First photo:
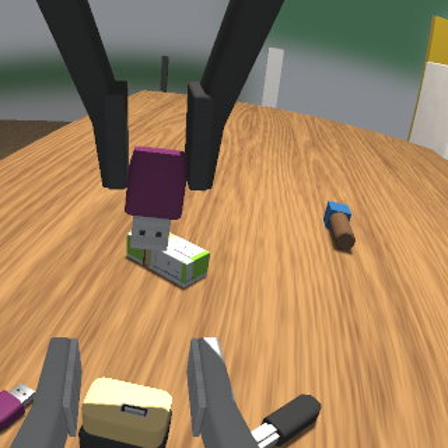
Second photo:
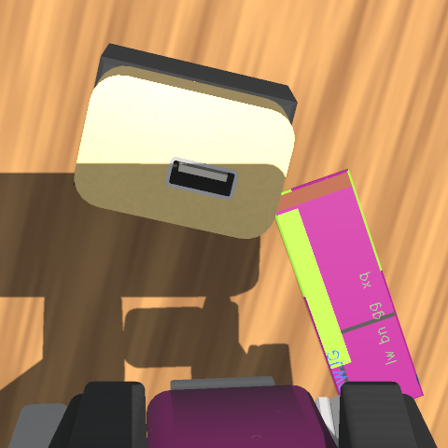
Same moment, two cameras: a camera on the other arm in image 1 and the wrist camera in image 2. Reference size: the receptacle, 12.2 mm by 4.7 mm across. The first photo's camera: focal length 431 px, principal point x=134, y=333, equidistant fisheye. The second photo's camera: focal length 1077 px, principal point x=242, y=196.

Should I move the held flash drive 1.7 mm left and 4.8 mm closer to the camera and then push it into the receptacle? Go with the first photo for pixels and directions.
No. That move goes the wrong way. Tilt the held flash drive's tail end 3° left and 6° closer to the camera, pivoting on its tip. Roll it 14° clockwise, as seen from its tail end. Move the held flash drive 1.7 mm left and 4.8 mm farther from the camera. Then push it straight in.
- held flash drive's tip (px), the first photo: x=148, y=247
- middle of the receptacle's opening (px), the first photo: x=134, y=410
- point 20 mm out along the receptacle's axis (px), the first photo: x=135, y=380
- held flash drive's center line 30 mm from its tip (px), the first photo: x=159, y=157
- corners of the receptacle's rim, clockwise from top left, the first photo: x=123, y=403, x=148, y=409, x=145, y=416, x=120, y=410
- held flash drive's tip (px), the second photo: x=221, y=395
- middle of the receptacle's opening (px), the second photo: x=201, y=178
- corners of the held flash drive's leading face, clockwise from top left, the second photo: x=170, y=379, x=272, y=375, x=272, y=412, x=170, y=416
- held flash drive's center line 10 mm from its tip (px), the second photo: x=229, y=426
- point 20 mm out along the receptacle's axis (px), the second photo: x=202, y=205
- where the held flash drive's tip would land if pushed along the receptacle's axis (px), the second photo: x=210, y=202
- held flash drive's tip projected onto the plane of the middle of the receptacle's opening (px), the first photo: x=137, y=418
